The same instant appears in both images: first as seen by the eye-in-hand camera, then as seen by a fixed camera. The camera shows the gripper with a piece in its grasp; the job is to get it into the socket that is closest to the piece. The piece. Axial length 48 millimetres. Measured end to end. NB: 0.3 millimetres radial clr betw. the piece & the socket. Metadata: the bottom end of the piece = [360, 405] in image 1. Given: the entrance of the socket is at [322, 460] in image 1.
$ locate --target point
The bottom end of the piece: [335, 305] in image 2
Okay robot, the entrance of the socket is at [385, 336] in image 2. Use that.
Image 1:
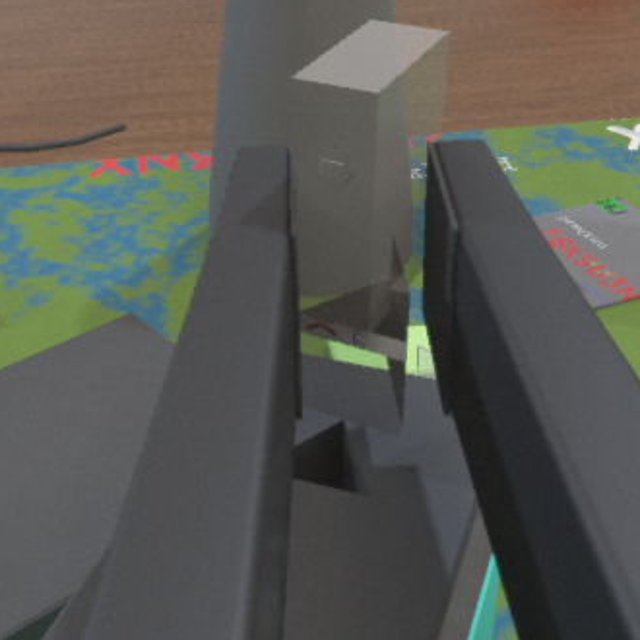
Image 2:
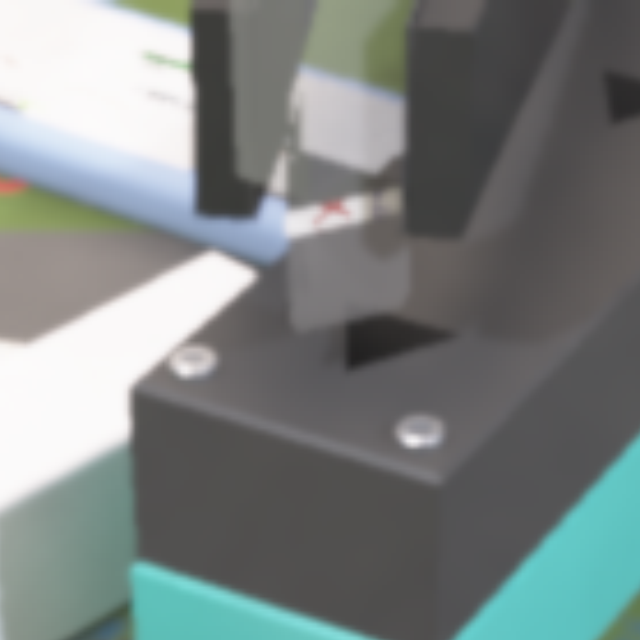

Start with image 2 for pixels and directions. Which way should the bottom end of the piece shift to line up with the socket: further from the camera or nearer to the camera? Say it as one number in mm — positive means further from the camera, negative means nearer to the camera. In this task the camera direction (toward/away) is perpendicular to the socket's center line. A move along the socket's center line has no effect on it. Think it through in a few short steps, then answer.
Image 2: lower end at [335, 305], socket at [385, 336]
Image 1: lower end at [360, 405], socket at [322, 460]
Let g be the gap along the axis, d the offset away from image 2's camera, and s the offset to the right in image 2
s ≈ -5.7 mm
In image 2 it looks 3.3 mm out along the axis: 0.86 g + 0.51 d + 0.01 s = 3.3
In image 1 it looks 7.0 mm out along the axis: 0.76 g - 0.64 d - 0.12 s = 7.0
Solving: g = 5.7 mm, d = -3.1 mm
Answer: 3.1

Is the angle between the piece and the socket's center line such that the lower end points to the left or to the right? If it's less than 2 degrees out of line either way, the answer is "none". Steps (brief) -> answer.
Lower end at [335, 305]
30 mm back along its center line: [331, 45]
If it were straight, that would be at [334, 46]
The difference has a component of 3.6 px to the left
At about 9.62 px/mm, that's 3.6 / 9.62 = 0.4 mm
Its rear end leans asin(0.4 / 30) = 1° that way, so its lower end points to the right
Answer: none

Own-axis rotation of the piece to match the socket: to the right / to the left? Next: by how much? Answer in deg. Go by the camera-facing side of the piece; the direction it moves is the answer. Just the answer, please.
right, 7 degrees

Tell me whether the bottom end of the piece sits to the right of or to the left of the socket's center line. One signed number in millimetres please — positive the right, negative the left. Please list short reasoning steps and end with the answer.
Lower end at [335, 305], socket at [385, 336]
Gap along the axis ≈ 5.7 mm
Pushed straight in, it lands at [335, 350]
Its miss has a component of 49.8 px to the left
Scale that way ≈ 8.81 px/mm
Offset = 49.8 / 8.81 = 5.7 mm
Answer: -5.7

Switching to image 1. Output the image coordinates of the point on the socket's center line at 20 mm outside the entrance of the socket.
[322, 330]

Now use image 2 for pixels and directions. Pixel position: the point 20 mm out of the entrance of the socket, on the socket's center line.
[387, 172]

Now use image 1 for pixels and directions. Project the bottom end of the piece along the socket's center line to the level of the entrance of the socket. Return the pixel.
[360, 440]

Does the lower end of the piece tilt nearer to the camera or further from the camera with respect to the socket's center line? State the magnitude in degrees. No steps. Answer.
0 degrees
